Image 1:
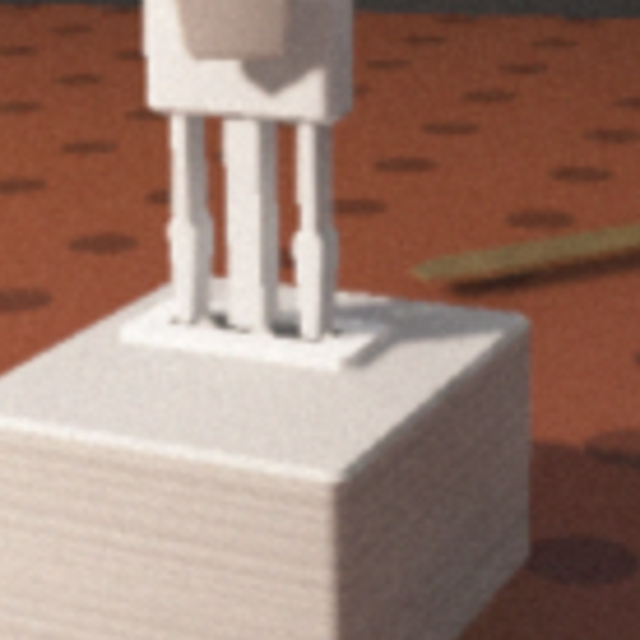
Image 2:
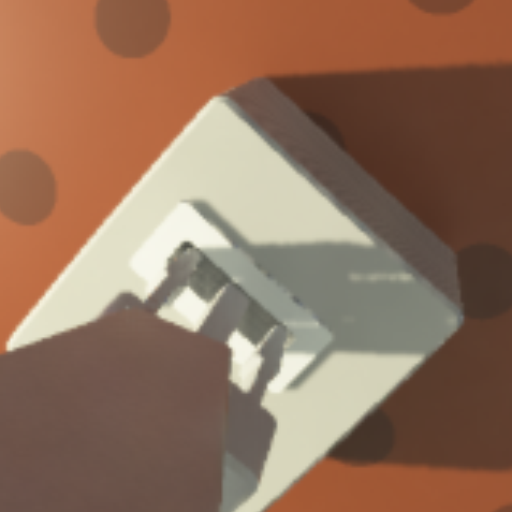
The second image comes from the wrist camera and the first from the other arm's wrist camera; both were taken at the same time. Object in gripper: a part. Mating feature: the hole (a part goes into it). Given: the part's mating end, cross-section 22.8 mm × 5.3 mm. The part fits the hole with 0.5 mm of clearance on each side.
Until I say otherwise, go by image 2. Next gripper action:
It's lined up and straight, so guide it straight in.
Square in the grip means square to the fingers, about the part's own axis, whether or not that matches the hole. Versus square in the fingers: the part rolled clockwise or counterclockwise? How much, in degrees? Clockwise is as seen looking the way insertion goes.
23° clockwise
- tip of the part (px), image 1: (255, 325)
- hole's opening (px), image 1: (254, 326)
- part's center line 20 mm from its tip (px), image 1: (251, 177)
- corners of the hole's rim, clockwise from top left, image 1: (163, 322), (186, 309), (347, 330), (327, 344)
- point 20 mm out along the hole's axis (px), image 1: (250, 179)
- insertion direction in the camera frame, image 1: [0.04, 0.97, 0.23]
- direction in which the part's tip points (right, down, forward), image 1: [0.04, 0.97, 0.23]
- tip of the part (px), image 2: (230, 301)
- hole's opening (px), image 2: (229, 301)
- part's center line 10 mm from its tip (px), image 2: (216, 323)
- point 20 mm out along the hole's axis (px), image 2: (199, 349)
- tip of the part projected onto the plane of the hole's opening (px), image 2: (230, 300)
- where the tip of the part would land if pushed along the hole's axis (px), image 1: (255, 326)
